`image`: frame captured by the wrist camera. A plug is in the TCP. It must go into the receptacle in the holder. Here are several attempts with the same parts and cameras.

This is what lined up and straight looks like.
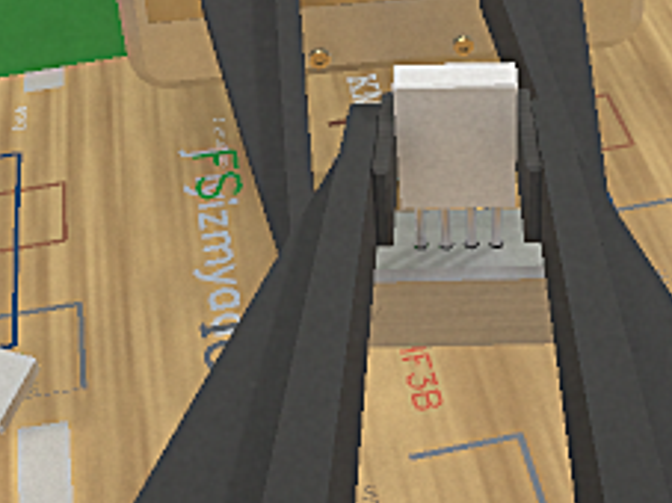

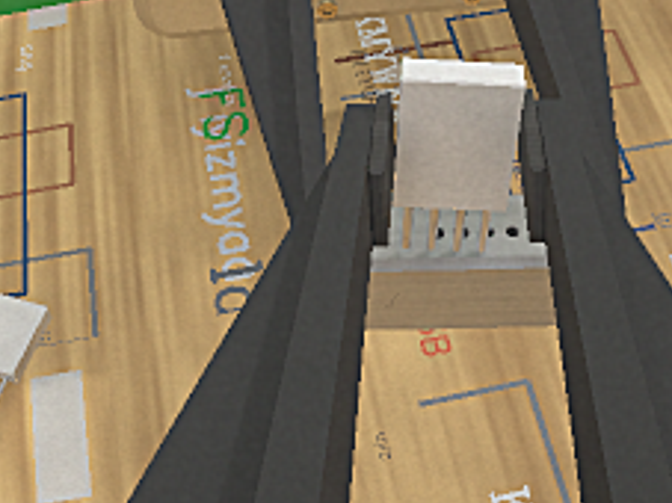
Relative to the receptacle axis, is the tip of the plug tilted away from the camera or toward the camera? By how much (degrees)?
8° toward
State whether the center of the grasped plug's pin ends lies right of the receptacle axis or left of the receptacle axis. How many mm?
4 mm left
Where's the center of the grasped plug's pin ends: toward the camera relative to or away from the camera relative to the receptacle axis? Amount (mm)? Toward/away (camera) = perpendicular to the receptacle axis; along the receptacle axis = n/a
3 mm toward
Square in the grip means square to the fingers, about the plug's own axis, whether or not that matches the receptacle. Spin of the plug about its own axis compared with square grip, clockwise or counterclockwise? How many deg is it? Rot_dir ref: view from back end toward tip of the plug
0°
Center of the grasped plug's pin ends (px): (443, 247)

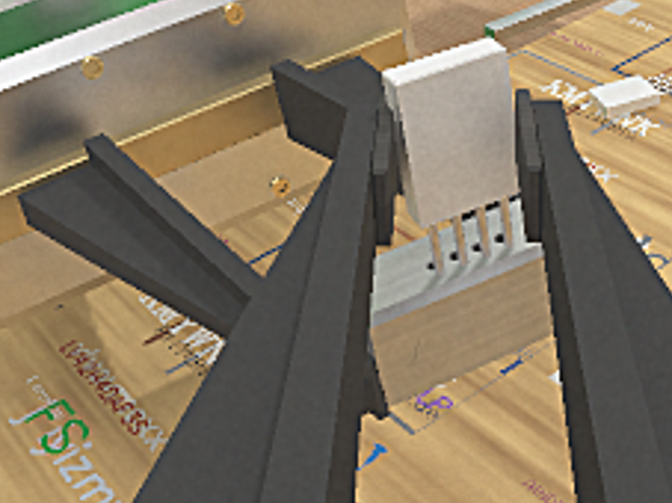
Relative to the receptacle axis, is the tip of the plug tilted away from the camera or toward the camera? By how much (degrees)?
2° toward
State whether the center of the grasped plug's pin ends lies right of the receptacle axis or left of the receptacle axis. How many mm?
1 mm right
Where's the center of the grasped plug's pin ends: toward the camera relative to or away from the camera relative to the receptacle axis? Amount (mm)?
2 mm toward
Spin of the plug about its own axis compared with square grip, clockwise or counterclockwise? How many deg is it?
24° counterclockwise
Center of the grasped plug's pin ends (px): (475, 258)
